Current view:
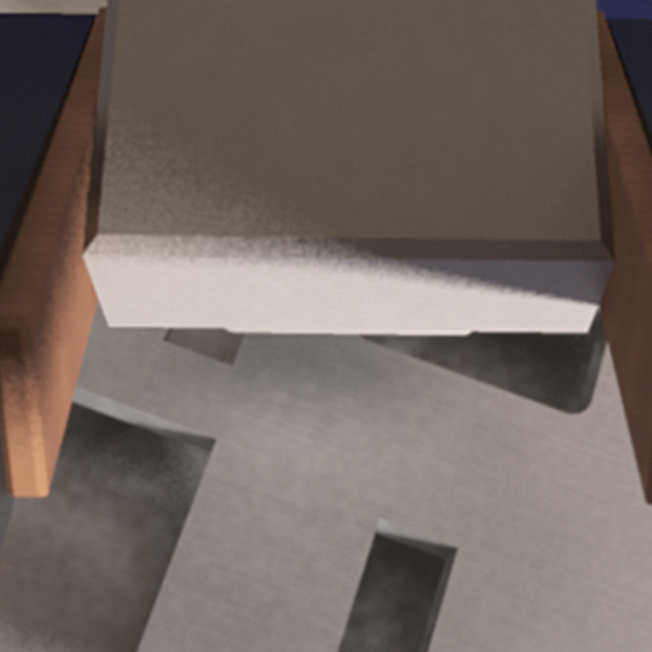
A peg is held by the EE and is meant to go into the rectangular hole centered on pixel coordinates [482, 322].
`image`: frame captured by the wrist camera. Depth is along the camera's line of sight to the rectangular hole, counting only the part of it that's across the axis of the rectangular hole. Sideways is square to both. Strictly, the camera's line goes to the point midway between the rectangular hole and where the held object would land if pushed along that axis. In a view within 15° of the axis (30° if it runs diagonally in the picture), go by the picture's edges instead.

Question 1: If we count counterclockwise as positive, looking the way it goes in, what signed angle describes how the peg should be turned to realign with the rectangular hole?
-17°
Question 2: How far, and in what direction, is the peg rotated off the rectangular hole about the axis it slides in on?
17 degrees counterclockwise
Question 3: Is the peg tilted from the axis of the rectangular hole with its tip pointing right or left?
right
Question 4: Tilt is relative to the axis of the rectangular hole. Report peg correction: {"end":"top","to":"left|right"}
{"end":"top","to":"right"}
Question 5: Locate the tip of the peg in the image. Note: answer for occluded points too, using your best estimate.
[348, 283]
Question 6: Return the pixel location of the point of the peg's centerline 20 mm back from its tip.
[348, 193]
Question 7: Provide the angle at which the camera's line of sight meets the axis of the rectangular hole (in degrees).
23
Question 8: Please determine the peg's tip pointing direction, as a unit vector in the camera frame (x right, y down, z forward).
[0.01, 0.47, 0.88]
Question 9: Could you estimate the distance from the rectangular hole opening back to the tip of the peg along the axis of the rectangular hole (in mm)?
9.2
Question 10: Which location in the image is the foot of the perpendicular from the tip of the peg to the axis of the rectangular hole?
[503, 292]
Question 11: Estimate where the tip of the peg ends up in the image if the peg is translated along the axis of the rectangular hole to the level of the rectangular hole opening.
[334, 314]
